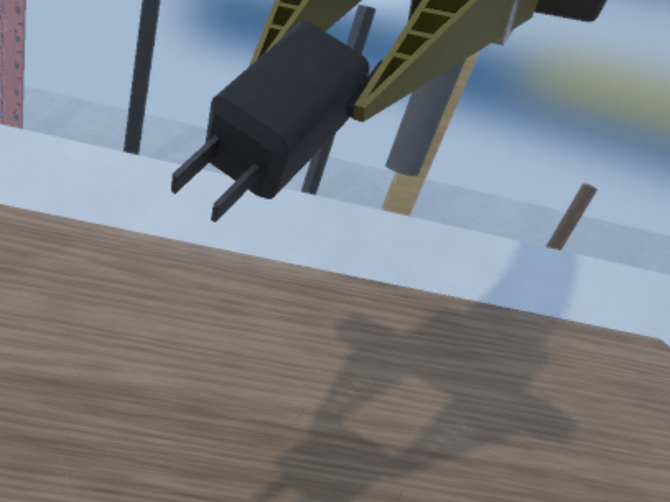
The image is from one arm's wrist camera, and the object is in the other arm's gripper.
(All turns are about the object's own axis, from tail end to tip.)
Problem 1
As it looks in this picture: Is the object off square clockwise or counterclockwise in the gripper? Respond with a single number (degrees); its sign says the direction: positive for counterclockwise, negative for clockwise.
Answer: -16
